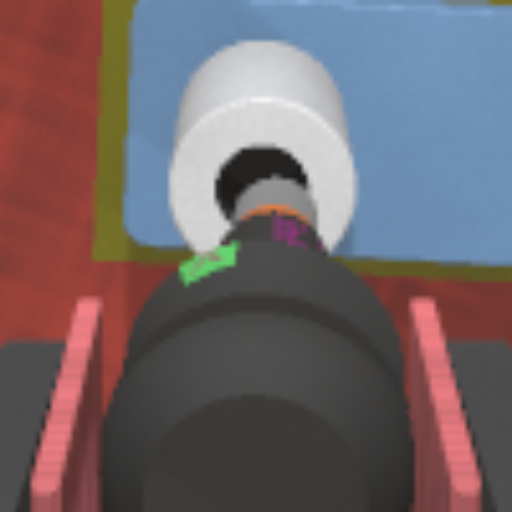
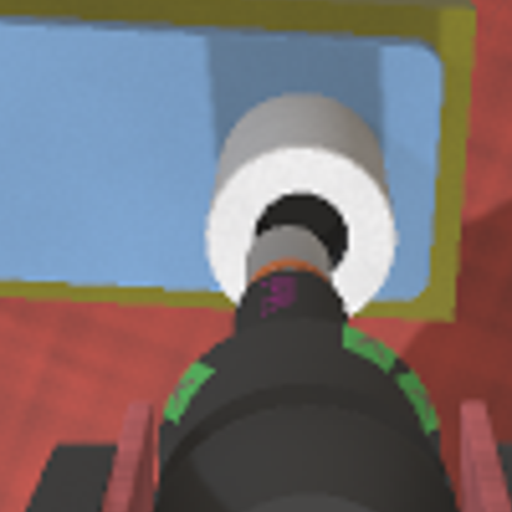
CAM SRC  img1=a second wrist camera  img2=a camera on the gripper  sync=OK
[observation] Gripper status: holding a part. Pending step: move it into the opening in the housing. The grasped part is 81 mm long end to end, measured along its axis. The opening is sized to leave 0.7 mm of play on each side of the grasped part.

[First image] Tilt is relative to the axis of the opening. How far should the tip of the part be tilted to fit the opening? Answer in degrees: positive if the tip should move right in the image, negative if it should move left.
-2°

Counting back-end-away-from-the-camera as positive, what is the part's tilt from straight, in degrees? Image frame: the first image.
-2 degrees

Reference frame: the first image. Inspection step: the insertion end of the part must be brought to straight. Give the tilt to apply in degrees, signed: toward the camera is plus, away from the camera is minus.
2°

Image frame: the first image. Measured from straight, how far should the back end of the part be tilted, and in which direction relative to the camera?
2°, away from the camera

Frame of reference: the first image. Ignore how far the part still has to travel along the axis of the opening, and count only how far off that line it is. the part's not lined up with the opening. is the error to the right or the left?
to the right
